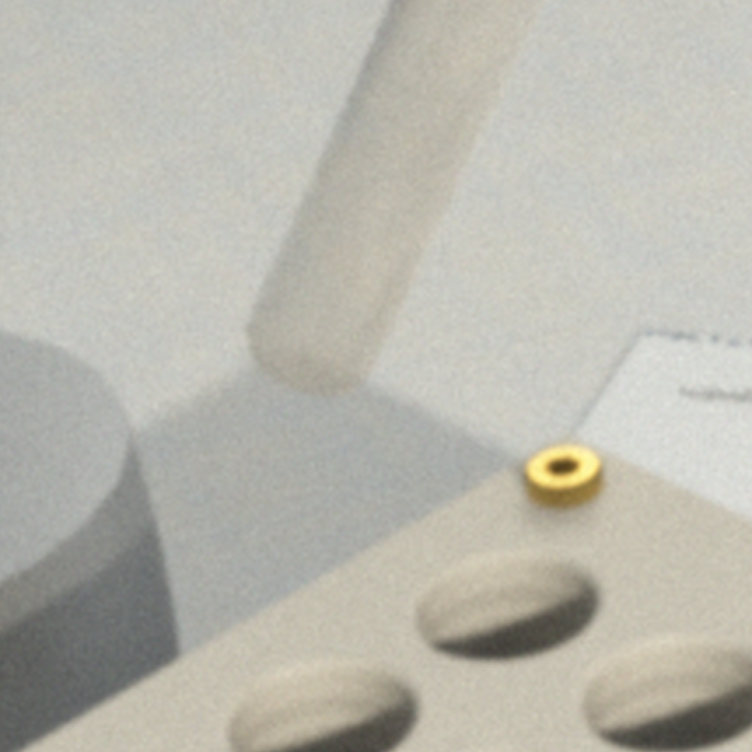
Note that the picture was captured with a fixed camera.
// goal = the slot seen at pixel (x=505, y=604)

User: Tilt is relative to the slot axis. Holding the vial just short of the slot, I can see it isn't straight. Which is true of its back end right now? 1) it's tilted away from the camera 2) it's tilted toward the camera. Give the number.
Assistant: 2
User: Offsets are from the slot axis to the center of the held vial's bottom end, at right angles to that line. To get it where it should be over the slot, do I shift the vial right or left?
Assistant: right
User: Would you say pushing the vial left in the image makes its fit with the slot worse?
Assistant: Yes
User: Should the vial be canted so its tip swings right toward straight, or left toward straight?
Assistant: Right
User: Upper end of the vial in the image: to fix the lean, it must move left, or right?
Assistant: left
